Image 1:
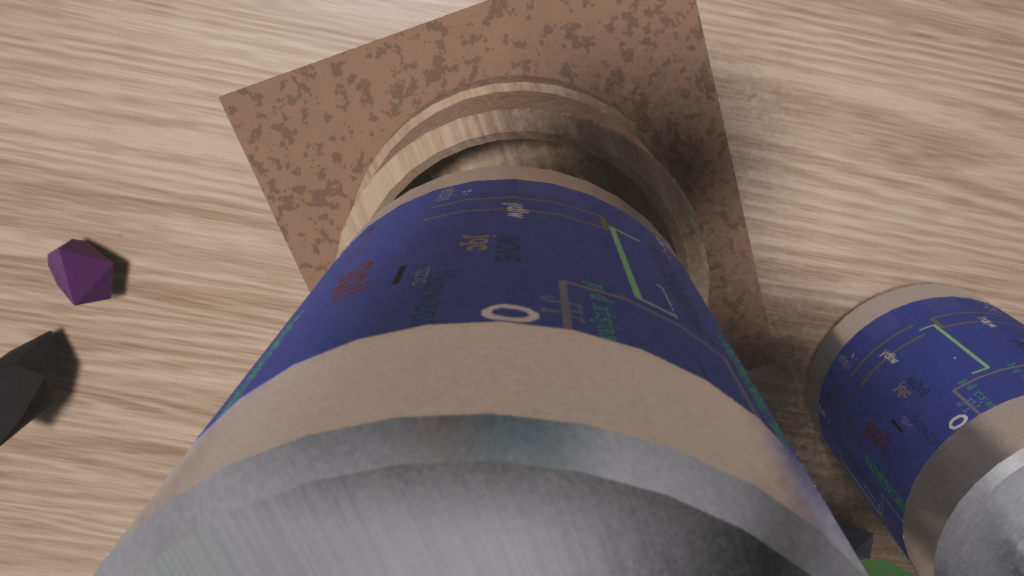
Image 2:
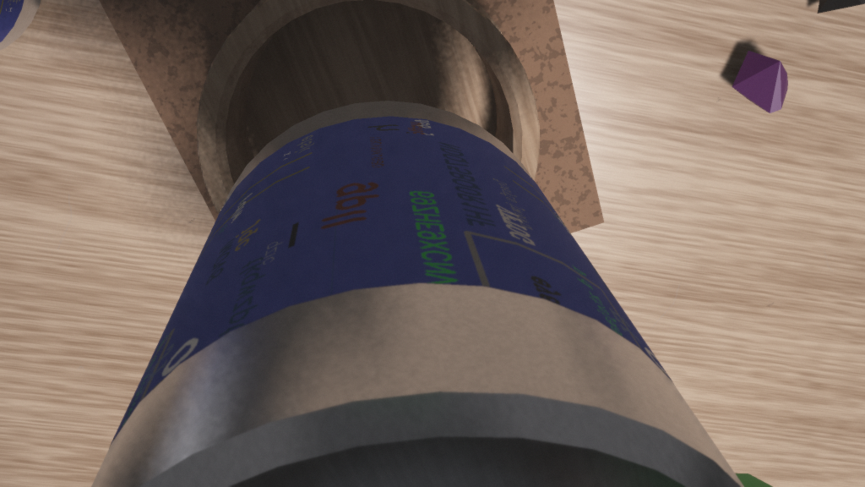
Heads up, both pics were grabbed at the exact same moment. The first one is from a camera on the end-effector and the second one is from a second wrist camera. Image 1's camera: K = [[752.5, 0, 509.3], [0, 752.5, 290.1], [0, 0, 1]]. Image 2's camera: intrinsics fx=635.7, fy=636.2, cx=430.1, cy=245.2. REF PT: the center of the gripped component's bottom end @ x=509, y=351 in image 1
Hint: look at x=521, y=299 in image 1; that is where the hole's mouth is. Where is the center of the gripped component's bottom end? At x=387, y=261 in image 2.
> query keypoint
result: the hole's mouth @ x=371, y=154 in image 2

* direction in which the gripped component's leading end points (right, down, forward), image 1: [0.02, -0.35, 0.94]
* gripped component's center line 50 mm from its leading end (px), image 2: x=403, y=444
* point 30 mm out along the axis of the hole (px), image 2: x=369, y=196
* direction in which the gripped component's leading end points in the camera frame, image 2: [-0.10, -0.45, 0.89]
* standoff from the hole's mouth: 43.4 mm
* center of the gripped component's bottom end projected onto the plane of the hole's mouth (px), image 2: x=385, y=186
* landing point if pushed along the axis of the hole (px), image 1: x=507, y=264
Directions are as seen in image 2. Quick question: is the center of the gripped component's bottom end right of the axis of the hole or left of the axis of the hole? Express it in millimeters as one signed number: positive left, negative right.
-3.7
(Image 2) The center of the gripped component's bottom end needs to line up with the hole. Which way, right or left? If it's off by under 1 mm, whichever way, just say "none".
left
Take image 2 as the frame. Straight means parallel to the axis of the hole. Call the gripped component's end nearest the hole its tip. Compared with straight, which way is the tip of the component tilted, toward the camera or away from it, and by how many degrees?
Toward the camera, 2°
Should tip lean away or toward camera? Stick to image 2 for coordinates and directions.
away
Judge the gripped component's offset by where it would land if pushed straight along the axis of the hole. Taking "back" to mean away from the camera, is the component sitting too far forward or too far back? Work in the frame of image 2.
too far back
